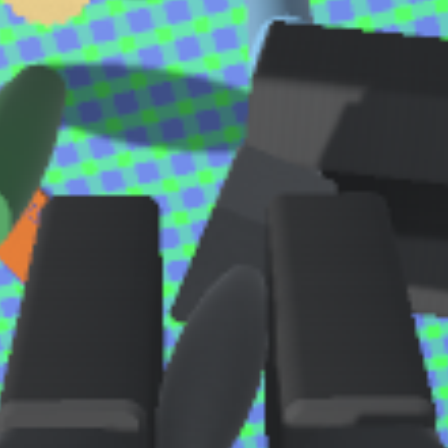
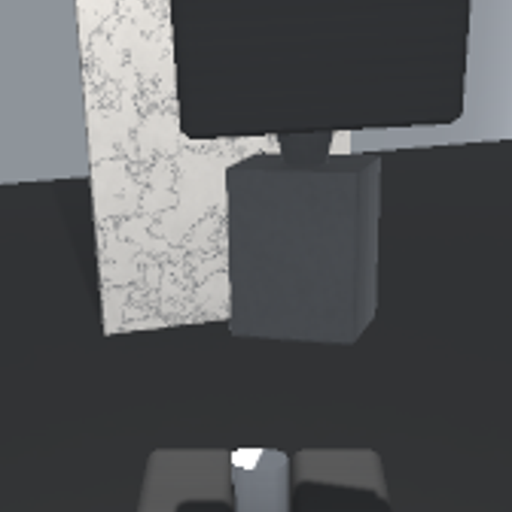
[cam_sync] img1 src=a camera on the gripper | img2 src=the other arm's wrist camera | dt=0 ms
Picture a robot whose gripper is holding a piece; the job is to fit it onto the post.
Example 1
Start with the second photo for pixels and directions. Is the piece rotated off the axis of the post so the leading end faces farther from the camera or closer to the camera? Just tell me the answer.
closer
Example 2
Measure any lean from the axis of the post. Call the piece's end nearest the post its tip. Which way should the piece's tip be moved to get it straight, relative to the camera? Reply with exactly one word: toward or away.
away
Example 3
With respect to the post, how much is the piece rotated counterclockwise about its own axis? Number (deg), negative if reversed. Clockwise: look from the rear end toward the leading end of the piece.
-4
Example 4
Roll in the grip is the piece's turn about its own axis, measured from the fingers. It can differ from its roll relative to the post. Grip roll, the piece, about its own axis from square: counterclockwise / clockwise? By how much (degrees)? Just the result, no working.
21° clockwise
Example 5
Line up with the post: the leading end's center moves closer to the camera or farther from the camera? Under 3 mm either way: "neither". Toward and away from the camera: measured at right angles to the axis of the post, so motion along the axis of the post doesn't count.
closer
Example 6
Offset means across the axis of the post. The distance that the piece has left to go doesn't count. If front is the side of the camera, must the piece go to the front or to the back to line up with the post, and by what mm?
To the front, 4.5 mm.
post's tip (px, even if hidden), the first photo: [304, 210]
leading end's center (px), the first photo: [266, 215]
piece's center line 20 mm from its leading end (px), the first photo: [231, 320]
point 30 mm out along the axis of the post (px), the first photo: [326, 374]
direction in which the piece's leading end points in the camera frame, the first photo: [0.18, -0.50, 0.84]
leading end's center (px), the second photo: [304, 326]
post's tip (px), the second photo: [259, 458]
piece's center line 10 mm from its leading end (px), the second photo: [304, 209]
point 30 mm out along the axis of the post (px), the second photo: [245, 117]
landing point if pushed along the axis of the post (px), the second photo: [305, 431]
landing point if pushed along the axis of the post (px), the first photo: [262, 165]
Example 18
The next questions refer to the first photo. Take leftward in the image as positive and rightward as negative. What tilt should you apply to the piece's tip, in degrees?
9°
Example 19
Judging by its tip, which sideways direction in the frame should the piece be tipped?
Left
